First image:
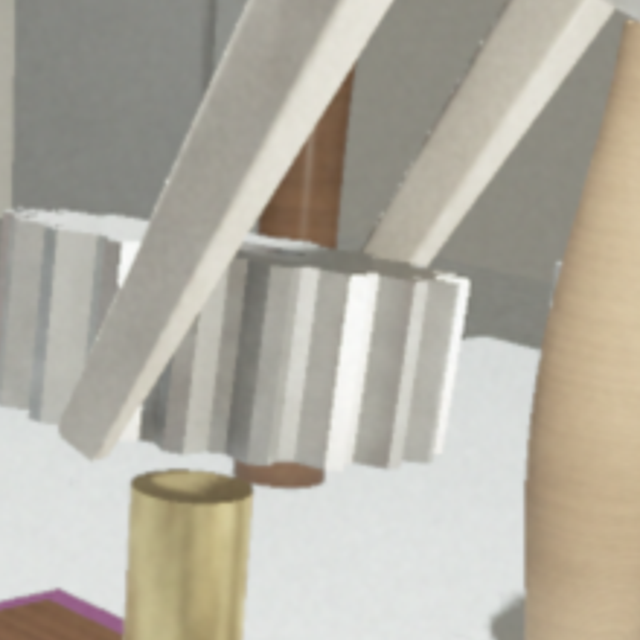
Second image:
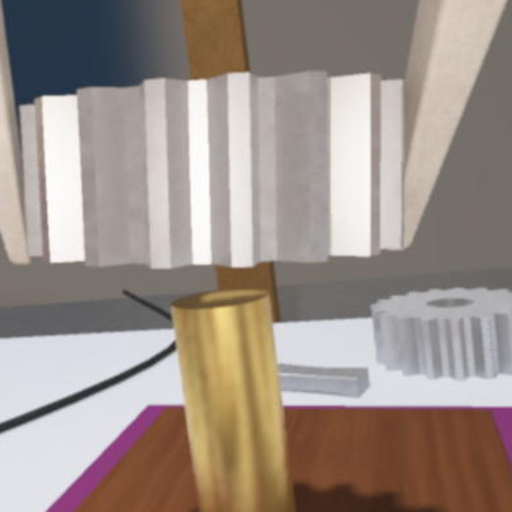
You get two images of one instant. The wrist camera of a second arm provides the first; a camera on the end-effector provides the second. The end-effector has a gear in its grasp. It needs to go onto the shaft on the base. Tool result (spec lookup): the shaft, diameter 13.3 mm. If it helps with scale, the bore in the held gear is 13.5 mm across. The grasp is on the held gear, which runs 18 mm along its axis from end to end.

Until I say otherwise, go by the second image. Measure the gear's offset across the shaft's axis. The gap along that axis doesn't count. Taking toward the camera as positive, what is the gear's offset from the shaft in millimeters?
3.2 mm
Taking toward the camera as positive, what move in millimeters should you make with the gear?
-3.2 mm
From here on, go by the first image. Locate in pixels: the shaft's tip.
(192, 486)
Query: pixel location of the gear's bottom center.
(218, 420)
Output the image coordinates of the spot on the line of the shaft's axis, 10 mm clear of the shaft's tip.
(197, 394)
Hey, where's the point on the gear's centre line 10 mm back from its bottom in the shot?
(230, 324)
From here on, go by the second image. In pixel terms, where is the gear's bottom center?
(206, 243)
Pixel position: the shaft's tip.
(219, 298)
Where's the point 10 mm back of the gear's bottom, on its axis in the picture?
(204, 166)
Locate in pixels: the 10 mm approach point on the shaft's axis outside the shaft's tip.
(209, 226)
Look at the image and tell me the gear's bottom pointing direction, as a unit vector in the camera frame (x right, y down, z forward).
[0.04, 0.99, 0.11]
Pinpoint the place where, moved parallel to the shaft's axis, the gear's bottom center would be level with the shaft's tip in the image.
(214, 303)
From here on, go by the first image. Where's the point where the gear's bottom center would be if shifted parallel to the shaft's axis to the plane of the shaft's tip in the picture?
(214, 493)
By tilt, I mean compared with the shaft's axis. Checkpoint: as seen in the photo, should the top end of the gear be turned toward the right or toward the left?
left
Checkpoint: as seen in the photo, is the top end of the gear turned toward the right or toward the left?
right
